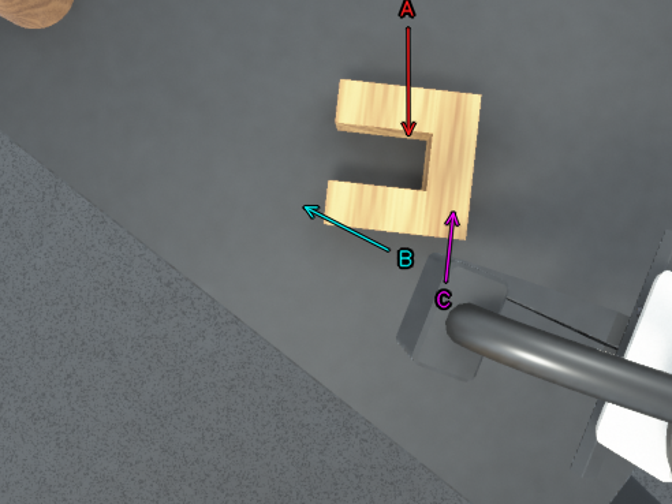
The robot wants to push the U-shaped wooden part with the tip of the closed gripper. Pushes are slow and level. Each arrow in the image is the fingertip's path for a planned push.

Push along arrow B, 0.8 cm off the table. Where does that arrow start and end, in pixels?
From (388, 250) to (305, 207)

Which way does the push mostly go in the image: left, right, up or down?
left

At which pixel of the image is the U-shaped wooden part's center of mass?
(408, 162)

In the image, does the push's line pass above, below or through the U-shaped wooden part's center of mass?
Below it

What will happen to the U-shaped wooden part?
It slides, and turns clockwise by about 10° (seen from above).
